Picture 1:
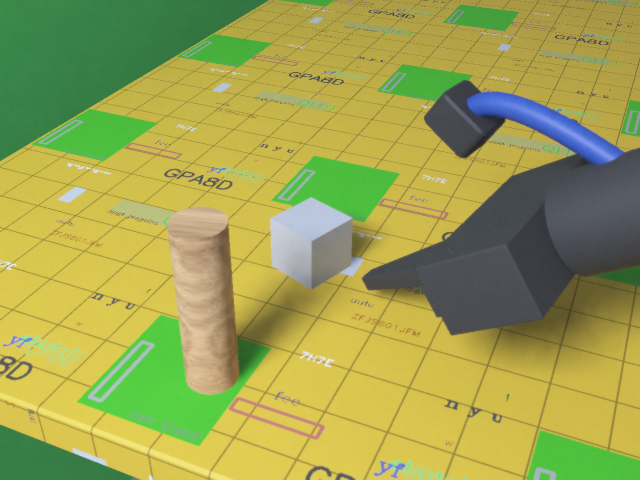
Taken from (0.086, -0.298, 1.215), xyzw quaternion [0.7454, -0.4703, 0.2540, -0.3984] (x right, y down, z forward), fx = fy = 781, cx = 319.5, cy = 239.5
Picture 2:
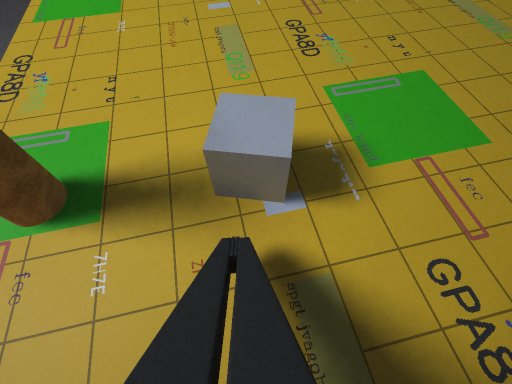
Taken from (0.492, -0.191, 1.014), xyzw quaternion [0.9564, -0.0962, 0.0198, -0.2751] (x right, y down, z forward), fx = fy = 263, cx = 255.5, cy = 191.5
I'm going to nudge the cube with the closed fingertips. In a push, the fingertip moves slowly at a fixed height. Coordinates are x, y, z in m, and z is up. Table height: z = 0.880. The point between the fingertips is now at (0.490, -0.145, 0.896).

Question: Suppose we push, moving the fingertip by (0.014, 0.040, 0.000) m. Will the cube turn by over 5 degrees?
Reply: No

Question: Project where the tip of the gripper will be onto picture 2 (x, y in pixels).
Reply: (250, 173)

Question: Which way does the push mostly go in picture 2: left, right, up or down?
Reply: up

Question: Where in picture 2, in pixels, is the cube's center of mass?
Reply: (253, 149)

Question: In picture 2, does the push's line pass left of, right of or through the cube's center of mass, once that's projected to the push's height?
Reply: Through it

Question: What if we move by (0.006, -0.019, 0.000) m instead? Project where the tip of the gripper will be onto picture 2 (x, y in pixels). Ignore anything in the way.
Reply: (257, 283)

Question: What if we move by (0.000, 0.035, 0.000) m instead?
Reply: (226, 185)

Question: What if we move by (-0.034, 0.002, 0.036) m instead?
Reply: (130, 220)
